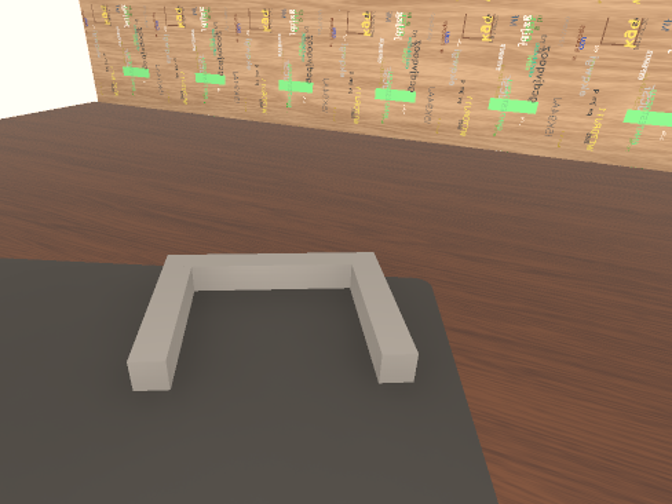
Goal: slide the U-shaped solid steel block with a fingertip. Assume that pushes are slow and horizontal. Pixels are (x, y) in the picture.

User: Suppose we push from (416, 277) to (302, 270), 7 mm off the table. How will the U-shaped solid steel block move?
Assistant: It slides, and turns counterclockwise by about 20° (seen from above).
